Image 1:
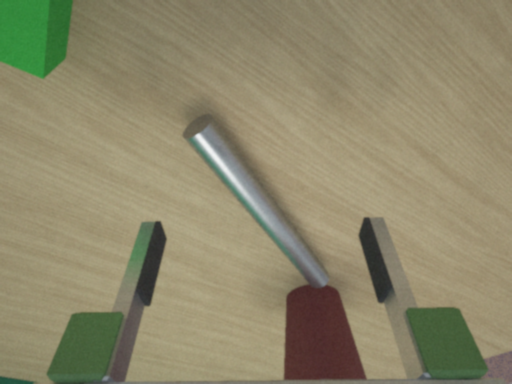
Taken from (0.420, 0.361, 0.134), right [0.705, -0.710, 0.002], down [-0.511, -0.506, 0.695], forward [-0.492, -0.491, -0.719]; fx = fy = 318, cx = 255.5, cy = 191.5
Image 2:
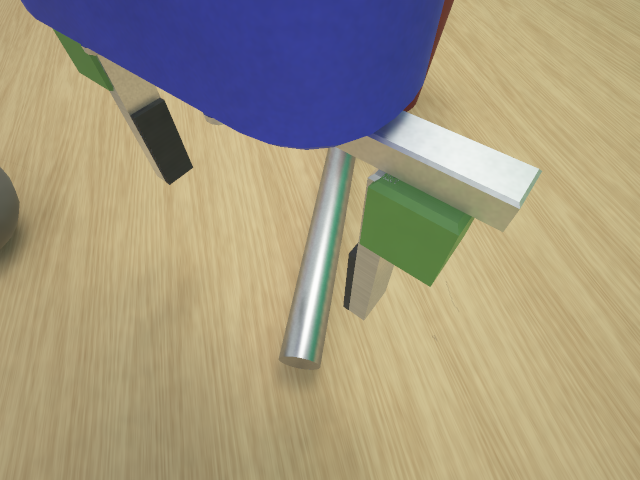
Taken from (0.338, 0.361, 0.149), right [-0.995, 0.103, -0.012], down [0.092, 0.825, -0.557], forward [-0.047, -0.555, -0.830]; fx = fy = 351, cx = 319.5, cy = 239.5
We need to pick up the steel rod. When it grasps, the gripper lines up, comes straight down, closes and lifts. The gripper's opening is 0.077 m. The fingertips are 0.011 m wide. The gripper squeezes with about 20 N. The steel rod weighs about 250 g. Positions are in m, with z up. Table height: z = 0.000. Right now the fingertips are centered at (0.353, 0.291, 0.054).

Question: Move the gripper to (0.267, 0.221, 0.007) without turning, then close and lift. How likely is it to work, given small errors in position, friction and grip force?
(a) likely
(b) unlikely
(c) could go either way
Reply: b
